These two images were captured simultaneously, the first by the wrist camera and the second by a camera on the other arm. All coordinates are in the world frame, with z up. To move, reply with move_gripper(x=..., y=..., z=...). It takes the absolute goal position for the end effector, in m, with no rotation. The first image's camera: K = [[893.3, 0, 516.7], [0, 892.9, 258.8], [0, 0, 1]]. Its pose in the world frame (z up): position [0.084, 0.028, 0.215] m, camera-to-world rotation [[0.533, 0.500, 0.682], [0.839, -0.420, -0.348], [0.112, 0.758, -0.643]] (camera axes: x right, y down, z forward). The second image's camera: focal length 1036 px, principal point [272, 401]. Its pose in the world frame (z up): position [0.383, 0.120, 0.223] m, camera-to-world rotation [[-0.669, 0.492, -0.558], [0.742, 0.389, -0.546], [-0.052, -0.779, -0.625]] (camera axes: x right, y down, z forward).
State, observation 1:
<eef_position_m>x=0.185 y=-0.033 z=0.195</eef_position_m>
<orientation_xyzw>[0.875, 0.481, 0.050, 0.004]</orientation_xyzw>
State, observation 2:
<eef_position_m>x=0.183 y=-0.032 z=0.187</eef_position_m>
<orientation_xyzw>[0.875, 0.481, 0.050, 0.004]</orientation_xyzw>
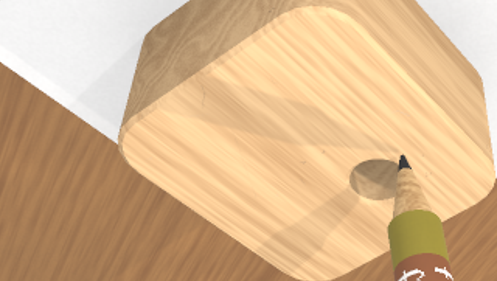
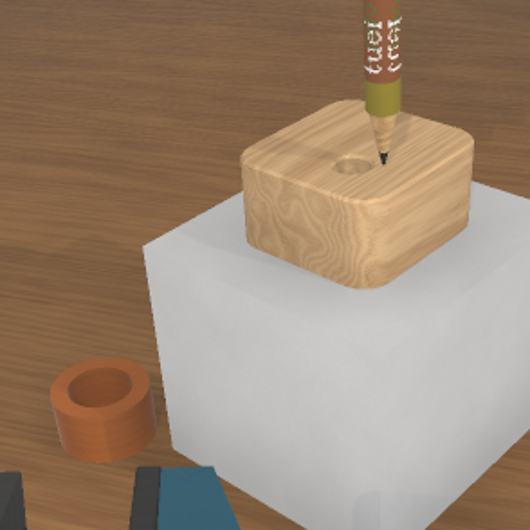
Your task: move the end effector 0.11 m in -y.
move_gripper(x=0.183, y=-0.142, z=0.187)
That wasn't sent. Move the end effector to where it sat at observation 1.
move_gripper(x=0.185, y=-0.033, z=0.195)
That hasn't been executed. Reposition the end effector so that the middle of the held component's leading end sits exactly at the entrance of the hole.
move_gripper(x=0.186, y=-0.040, z=0.186)
